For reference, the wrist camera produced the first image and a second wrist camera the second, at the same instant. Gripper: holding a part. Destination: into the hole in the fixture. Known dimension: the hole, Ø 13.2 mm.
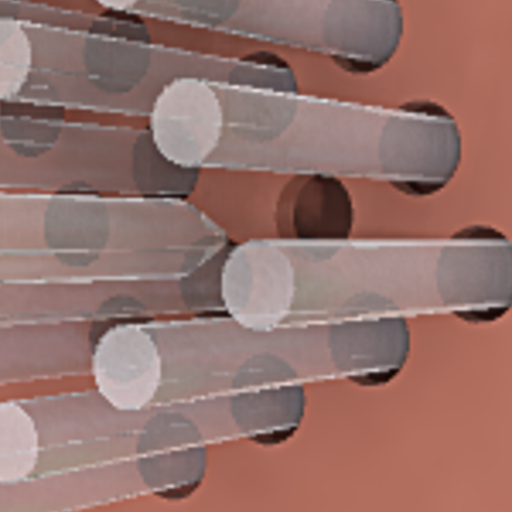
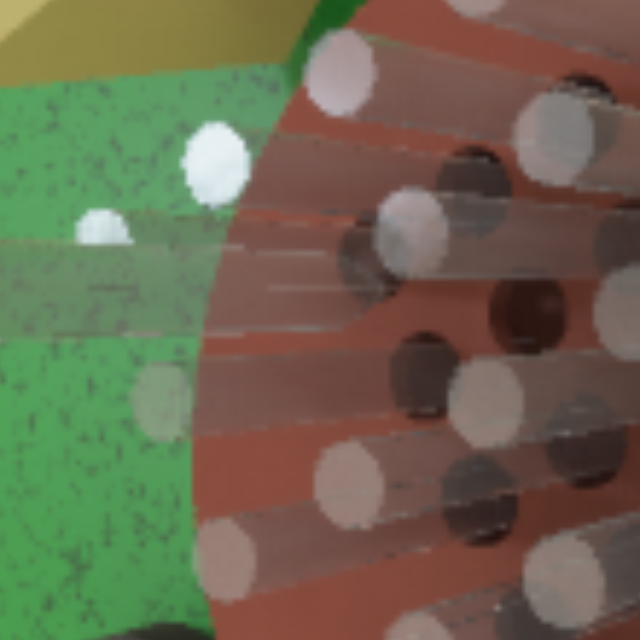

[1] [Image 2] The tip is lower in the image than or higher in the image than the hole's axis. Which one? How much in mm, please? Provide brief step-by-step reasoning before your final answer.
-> Tip at (378, 290), hole at (527, 314)
Gap along the axis ≈ 26.7 mm
Pushed straight in, it lands at (500, 290)
Its miss has a component of 23.8 px toward the top of the picture
Scale that way ≈ 7.14 px/mm
Offset = 23.8 / 7.14 = 3.3 mm
Answer: higher, 3.3 mm

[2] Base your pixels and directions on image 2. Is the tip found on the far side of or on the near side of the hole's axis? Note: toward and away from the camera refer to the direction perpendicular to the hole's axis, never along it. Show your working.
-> Image 2: tip at (378, 290), hole at (527, 314)
Image 1: tip at (220, 238), hole at (313, 215)
Let g be the gap along the axis, d the offset away from image 2's camera, and s the offset downward in image 2
s ≈ -3.3 mm
In image 2 it looks 18.2 mm out along the axis: 0.54 g + 0.84 d + 0.01 s = 18.2
In image 1 it looks 11.4 mm out along the axis: 0.57 g - 0.82 d + 0.03 s = 11.4
Solving: g = 26.7 mm, d = 4.5 mm
Answer: far side
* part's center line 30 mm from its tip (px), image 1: (39, 238)
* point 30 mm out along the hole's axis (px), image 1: (174, 212)
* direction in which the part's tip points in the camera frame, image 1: [0.41, 0.00, 0.91]
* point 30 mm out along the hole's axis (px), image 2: (390, 318)
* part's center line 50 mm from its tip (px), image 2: (30, 290)
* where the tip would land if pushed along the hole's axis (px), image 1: (340, 238)
